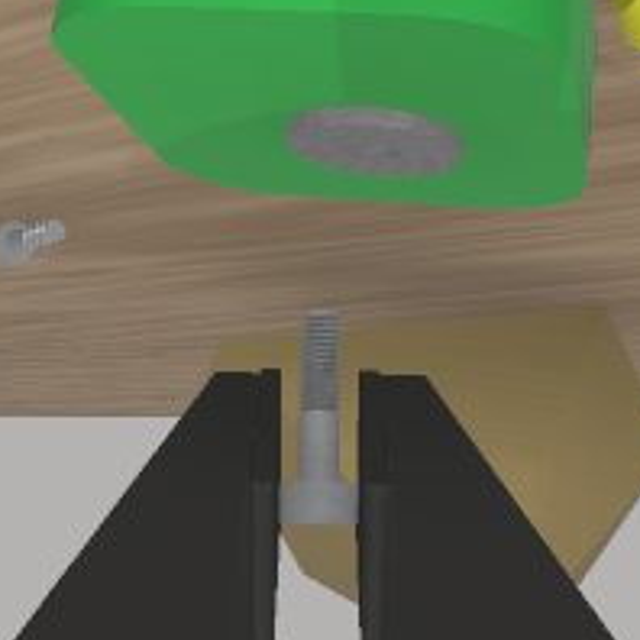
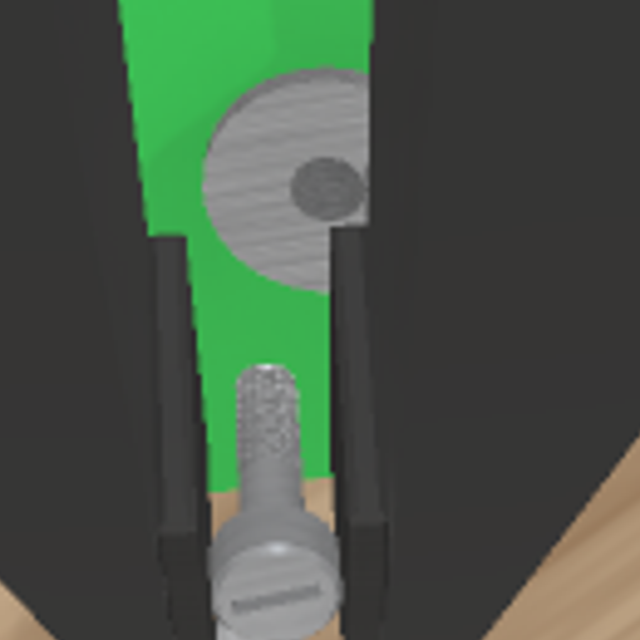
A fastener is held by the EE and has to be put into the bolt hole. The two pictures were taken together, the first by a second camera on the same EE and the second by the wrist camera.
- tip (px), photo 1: (321, 314)
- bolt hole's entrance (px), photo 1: (374, 152)
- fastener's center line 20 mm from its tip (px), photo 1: (318, 522)
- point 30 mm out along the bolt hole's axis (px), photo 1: (340, 464)
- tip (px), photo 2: (265, 386)
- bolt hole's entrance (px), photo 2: (327, 189)
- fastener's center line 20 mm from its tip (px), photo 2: (276, 596)
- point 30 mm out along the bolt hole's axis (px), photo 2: (304, 471)
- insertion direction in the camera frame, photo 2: [0.07, -0.65, 0.76]
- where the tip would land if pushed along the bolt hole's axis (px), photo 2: (280, 251)
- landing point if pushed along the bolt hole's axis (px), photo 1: (338, 162)
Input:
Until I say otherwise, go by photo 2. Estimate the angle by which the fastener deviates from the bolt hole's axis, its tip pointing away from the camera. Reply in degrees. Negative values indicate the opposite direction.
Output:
0.9
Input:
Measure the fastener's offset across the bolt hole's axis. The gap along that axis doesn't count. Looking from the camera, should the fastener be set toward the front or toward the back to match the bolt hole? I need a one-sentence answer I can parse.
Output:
It should be set toward the front.
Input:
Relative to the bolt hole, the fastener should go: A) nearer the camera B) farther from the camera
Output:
A
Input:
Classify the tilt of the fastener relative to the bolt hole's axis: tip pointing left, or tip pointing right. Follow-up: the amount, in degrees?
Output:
left, 5.4°
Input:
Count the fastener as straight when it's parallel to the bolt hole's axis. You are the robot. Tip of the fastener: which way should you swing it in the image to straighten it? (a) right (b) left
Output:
a
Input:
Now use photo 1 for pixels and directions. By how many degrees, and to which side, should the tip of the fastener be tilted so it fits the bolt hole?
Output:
5.5° to the right
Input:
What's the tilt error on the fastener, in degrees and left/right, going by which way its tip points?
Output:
5.5° left
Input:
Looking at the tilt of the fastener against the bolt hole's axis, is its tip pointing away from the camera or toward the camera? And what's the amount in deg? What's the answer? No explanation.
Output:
away, 0.3°
